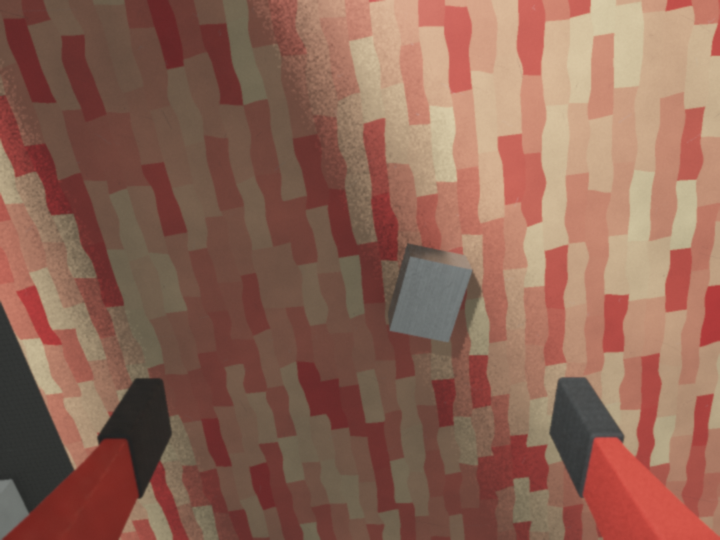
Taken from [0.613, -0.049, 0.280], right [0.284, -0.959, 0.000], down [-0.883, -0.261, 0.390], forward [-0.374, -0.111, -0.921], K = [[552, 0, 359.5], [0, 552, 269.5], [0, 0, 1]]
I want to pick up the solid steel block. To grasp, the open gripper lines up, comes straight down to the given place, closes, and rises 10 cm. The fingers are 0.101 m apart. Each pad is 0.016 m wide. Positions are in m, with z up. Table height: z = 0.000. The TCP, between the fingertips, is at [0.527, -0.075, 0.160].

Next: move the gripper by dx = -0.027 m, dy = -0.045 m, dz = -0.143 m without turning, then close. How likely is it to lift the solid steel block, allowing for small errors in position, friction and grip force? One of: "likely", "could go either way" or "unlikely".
could go either way

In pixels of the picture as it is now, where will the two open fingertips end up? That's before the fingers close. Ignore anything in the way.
[331, 300] and [523, 299]

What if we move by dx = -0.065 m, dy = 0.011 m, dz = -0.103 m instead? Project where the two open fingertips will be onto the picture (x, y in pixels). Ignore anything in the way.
[192, 376] and [405, 375]

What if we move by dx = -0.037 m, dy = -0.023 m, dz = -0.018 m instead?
[238, 480] and [551, 479]

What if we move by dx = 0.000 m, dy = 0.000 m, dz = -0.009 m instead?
[179, 385] and [542, 384]

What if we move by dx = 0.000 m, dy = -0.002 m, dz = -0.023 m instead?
[200, 361] and [535, 360]
